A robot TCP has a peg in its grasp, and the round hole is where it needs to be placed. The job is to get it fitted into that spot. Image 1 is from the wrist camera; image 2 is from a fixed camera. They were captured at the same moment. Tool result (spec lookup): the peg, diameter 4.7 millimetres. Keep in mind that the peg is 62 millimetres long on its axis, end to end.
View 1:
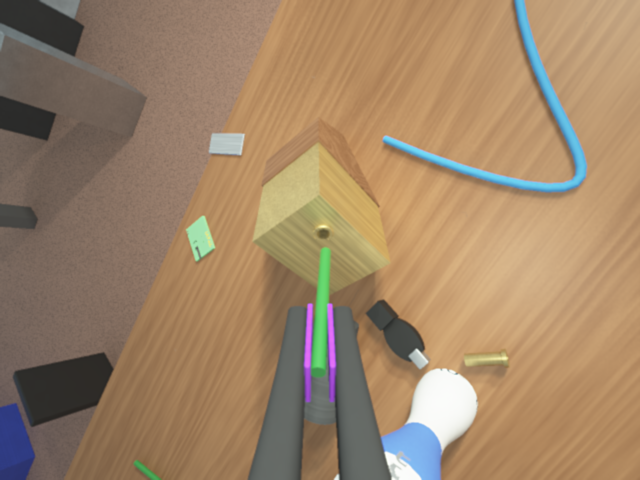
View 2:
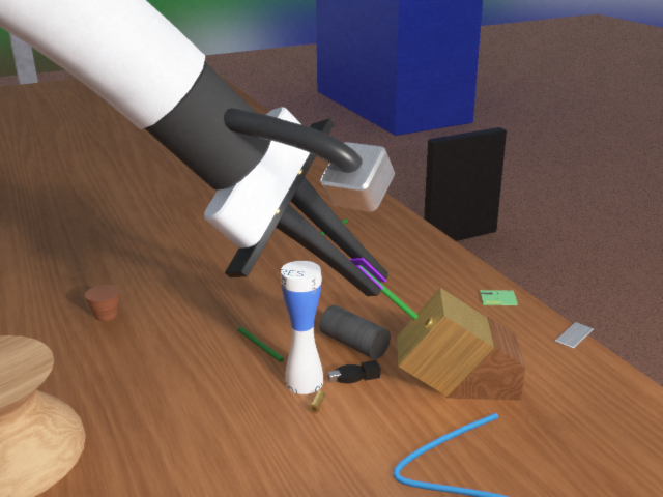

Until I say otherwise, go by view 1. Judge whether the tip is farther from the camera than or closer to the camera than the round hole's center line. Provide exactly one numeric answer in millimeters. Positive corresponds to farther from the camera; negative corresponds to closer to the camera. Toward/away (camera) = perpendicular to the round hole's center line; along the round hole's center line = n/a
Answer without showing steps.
2.6

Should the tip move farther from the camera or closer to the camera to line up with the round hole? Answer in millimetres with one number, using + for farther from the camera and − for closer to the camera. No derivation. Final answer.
-2.6

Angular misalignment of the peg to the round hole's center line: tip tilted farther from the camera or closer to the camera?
Farther

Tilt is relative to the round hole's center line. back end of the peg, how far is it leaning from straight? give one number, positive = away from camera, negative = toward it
-11.1°

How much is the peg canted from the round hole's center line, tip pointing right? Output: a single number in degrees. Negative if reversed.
3.2

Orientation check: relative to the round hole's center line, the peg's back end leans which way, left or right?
Left
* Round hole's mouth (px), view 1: (323, 234)
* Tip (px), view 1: (325, 251)
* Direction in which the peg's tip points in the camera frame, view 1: [0.05, -0.53, 0.85]
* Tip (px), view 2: (415, 317)
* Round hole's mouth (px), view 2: (427, 321)
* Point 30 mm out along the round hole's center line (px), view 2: (395, 301)
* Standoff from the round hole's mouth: 9.0 mm
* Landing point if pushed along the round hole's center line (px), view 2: (425, 323)
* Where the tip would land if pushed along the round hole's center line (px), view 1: (325, 238)

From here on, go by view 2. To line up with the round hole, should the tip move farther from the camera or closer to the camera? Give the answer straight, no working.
Closer

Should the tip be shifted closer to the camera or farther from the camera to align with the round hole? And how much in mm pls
Closer, 1.9 mm
